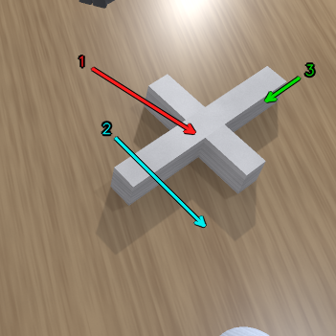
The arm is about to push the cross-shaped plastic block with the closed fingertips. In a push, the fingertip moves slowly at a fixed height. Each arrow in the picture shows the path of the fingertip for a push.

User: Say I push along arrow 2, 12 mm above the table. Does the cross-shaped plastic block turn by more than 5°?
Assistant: Yes.
